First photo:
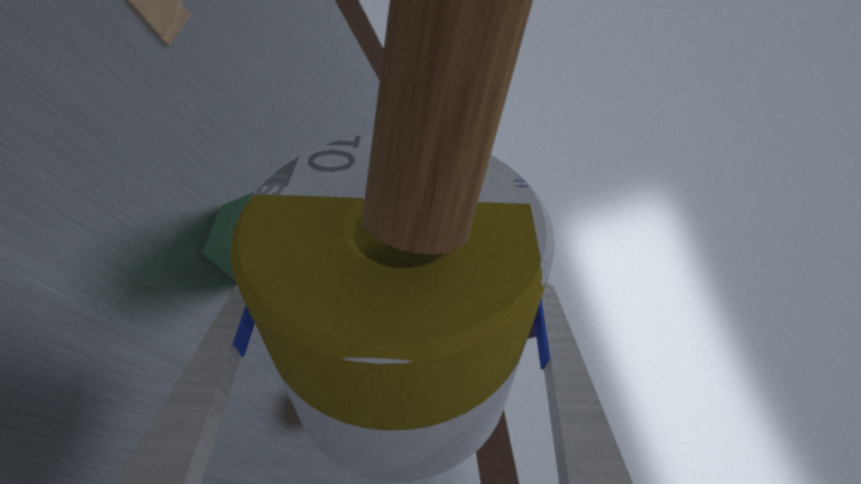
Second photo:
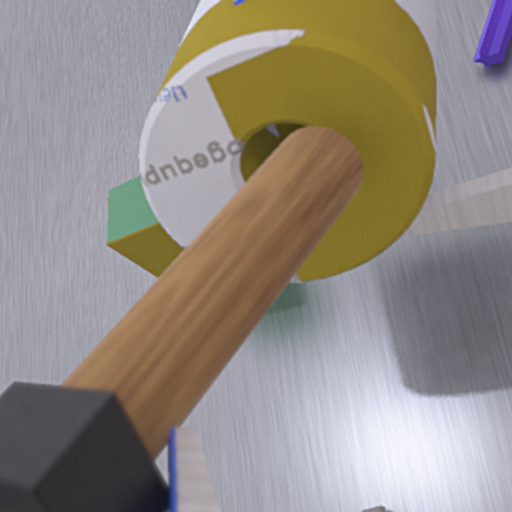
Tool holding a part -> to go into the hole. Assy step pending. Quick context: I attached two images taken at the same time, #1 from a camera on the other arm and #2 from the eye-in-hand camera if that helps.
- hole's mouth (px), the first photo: [403, 223]
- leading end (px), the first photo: [415, 224]
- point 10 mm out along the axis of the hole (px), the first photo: [402, 189]
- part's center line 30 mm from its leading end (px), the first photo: [448, 60]
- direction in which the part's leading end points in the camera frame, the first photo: [-0.18, 0.84, 0.51]
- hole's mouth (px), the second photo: [284, 169]
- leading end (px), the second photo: [318, 168]
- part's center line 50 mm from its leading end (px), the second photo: [214, 293]
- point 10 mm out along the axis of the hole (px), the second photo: [278, 192]
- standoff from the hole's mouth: 10.4 mm
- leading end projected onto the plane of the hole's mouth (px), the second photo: [323, 143]
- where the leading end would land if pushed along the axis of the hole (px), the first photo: [415, 260]
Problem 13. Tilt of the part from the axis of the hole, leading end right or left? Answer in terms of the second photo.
right
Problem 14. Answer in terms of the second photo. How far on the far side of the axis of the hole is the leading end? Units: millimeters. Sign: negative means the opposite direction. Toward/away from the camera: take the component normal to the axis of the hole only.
-8.2
